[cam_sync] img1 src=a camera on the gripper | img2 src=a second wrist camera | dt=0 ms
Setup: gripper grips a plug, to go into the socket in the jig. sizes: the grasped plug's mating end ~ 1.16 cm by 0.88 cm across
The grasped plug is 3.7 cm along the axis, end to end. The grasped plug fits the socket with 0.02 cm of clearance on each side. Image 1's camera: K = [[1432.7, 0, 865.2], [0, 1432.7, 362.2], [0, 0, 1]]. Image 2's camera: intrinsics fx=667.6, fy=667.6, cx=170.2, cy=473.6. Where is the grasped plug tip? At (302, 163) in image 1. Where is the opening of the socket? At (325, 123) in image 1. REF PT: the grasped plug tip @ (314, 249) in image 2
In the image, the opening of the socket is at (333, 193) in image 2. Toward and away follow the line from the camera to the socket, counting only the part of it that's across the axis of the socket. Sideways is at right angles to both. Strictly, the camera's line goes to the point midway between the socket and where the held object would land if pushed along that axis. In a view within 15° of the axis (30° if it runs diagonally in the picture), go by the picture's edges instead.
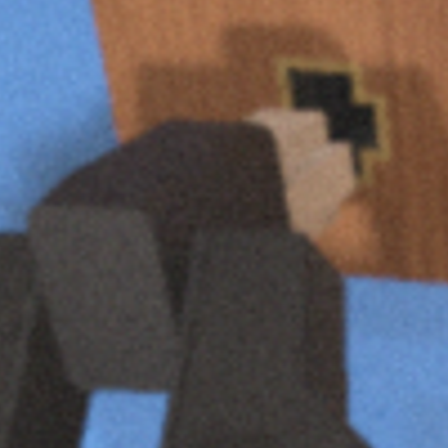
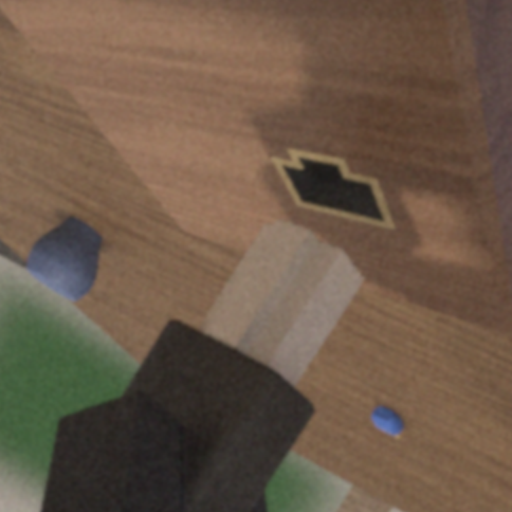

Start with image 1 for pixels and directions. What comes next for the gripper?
Swing the plug's tail end 5 degrees down in the image, pivoting on its tip. Roll it 4 degrees clockwise, as seen from its tail end. Move the plug 1.3 mm up in the image and 1.4 mm closer to the camera. Then slide it straight in.
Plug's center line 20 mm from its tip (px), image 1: (208, 230)
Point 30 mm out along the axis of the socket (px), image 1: (205, 239)
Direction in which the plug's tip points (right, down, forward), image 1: [0.08, -0.44, 0.90]
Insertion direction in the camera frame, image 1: [0.04, -0.50, 0.87]
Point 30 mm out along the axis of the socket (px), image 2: (199, 413)
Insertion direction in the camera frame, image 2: [0.52, -0.86, -0.02]
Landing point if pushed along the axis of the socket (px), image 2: (346, 196)
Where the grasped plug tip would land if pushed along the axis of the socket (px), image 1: (327, 139)
